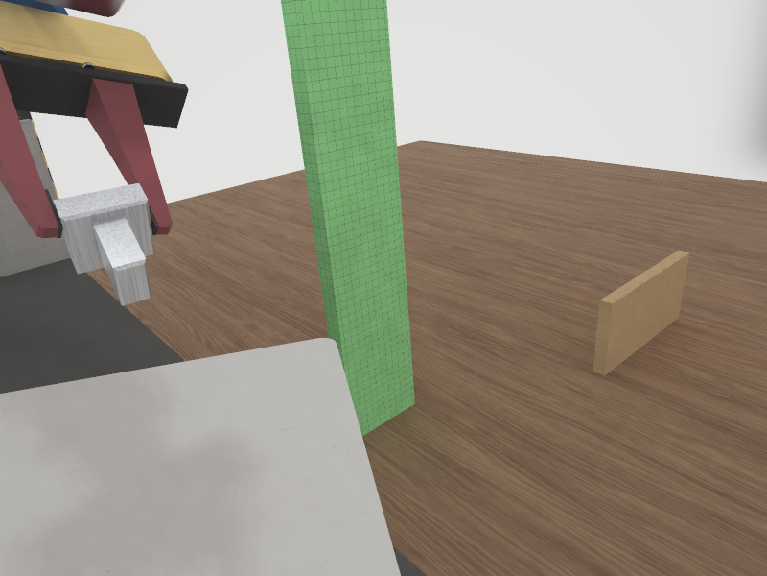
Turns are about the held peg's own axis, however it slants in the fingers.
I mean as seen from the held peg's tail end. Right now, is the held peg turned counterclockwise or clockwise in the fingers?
Clockwise

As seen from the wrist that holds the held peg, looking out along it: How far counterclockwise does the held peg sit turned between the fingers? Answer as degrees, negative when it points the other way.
-18

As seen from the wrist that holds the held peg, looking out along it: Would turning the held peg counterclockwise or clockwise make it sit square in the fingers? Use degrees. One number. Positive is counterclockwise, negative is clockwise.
+18

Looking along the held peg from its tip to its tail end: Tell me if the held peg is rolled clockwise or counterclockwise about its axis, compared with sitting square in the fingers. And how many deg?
18° counterclockwise
